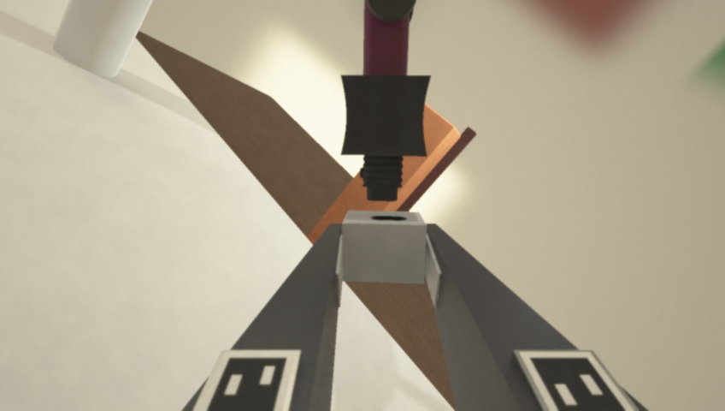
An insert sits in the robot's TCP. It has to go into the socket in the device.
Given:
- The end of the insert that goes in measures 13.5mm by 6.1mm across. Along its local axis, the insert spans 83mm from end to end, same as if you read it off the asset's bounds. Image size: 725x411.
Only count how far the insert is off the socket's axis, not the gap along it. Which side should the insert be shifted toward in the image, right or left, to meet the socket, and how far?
Right, 3 mm
